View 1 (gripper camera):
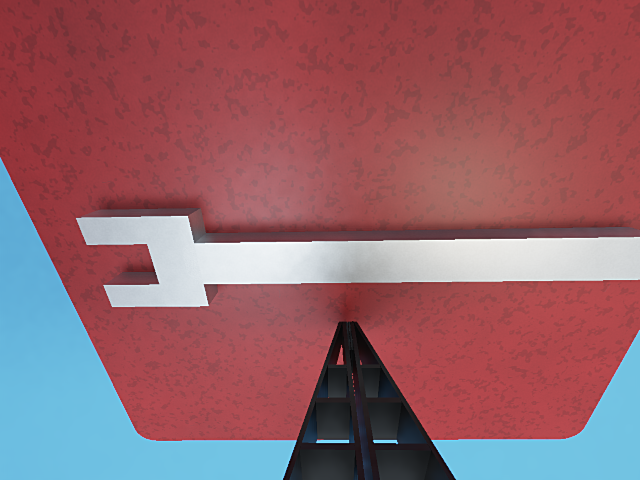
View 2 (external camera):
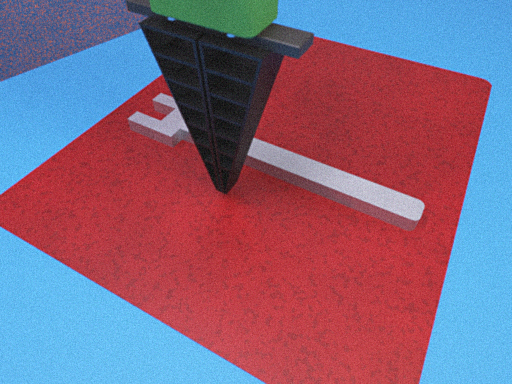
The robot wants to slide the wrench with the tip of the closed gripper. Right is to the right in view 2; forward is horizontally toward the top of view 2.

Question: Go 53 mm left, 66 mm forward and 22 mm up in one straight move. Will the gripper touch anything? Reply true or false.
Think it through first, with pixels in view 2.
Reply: Path of the gripper's tip: [226, 185] to [162, 105]
Height above the table: 8 mm to 29 mm
Nothing is in the way.
Answer: false
